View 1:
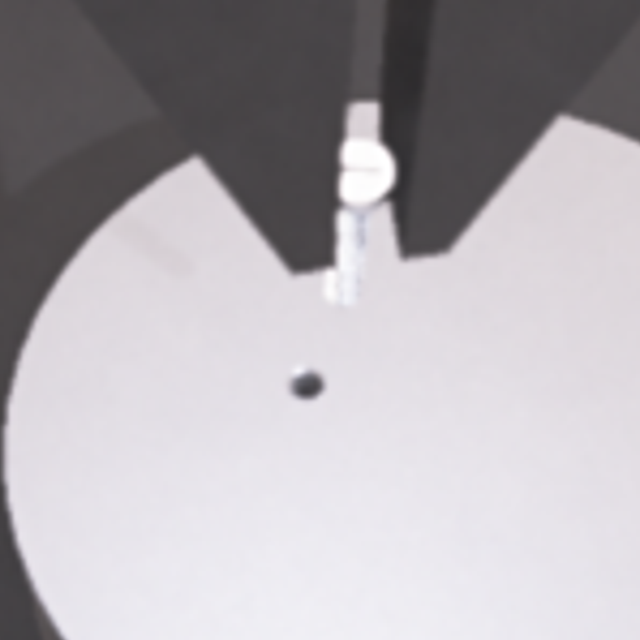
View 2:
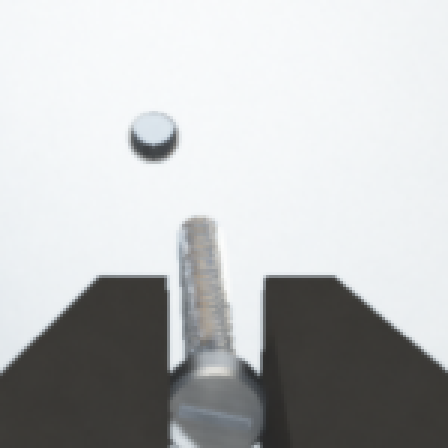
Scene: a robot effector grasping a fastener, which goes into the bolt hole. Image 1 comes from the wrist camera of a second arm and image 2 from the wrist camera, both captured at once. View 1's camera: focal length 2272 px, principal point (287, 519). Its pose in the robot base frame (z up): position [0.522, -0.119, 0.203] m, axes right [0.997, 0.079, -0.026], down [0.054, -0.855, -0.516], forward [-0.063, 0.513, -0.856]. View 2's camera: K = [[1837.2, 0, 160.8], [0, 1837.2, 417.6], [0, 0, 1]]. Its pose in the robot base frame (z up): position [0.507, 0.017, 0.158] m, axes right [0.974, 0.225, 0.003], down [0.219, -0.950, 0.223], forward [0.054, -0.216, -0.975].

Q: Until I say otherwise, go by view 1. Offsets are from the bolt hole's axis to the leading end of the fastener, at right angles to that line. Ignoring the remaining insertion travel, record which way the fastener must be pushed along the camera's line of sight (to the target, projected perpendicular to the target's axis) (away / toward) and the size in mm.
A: Away, 4.3 mm
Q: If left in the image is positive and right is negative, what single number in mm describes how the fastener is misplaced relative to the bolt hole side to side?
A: -3.6 mm
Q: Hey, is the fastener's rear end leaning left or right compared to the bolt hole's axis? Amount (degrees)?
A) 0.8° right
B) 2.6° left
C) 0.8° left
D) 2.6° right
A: D
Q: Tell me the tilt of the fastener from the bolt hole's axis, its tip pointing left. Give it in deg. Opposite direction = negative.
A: 2.6
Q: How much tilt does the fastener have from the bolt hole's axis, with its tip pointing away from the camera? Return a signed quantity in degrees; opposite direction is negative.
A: 14.9
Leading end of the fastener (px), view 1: (343, 292)
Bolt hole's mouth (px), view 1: (306, 384)
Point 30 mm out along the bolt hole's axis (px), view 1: (300, 187)
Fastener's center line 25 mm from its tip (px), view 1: (357, 173)
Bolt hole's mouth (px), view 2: (153, 137)
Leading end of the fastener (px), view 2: (199, 234)
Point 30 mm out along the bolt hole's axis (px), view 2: (153, 175)
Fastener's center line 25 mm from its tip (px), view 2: (214, 414)
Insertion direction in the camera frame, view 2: [0.00, -0.22, 0.97]
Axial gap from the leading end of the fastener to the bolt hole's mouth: 20.5 mm
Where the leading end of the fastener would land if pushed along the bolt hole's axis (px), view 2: (193, 200)
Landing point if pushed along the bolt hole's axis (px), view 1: (344, 419)
